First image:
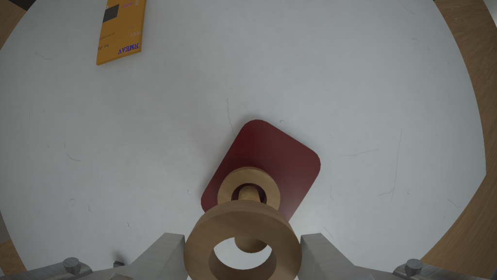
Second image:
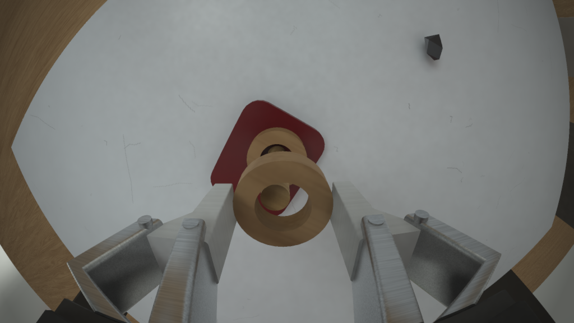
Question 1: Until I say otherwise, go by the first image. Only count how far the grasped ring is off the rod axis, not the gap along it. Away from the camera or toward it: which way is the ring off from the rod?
away
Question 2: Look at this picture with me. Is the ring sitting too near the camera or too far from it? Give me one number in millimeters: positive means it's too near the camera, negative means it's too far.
-2.5 mm
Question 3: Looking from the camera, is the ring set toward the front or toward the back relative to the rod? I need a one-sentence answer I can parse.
It is set toward the back.
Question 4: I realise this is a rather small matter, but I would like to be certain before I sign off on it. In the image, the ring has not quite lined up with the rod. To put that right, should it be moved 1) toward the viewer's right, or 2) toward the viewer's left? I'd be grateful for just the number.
1
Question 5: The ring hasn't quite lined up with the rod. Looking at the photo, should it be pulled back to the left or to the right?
It should be pulled back to the right.
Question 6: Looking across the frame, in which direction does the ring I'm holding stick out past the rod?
To the left.
